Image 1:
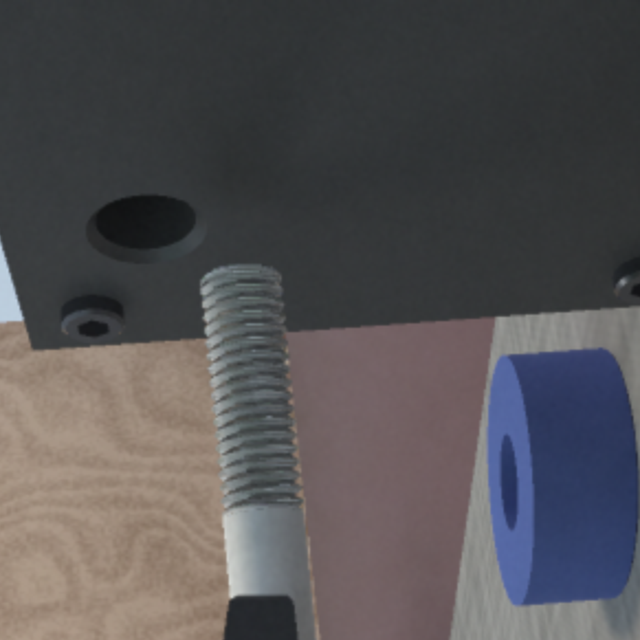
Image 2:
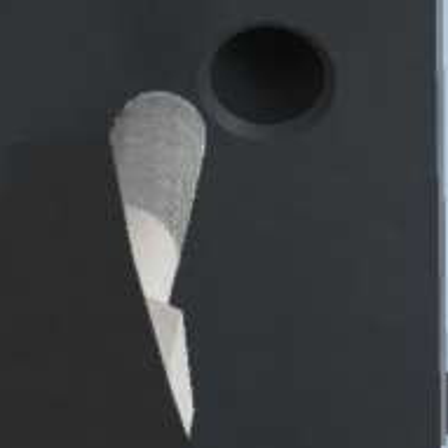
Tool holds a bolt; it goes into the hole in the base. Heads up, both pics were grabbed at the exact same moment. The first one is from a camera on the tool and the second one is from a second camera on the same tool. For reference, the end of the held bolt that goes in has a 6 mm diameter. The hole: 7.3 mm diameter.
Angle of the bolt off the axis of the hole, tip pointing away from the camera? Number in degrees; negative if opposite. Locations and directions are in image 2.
+11
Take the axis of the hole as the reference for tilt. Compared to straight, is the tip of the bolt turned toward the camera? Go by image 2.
No
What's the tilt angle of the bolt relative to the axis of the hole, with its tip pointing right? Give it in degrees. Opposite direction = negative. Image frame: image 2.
+2
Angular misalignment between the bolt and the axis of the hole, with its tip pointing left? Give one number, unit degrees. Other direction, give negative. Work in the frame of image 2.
-2
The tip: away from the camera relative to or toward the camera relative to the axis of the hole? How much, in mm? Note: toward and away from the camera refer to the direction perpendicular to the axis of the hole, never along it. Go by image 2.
Away, 1.7 mm
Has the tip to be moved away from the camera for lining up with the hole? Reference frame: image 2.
No
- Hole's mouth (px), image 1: (146, 230)
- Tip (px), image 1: (240, 277)
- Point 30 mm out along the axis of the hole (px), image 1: (178, 620)
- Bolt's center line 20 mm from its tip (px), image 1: (267, 552)
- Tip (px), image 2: (159, 134)
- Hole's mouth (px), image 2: (266, 82)
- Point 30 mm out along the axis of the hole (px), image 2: (242, 395)
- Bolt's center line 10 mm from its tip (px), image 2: (140, 199)
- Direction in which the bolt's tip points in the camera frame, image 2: [0.14, -0.47, 0.87]
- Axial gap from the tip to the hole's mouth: 4.6 mm
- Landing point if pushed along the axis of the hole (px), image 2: (166, 95)
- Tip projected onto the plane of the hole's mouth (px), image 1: (235, 220)
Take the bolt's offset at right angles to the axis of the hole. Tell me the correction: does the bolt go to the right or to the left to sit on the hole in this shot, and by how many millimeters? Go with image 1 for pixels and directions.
To the left, 6.5 millimeters
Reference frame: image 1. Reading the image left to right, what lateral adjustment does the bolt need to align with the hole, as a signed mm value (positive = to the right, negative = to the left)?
-6.5 mm
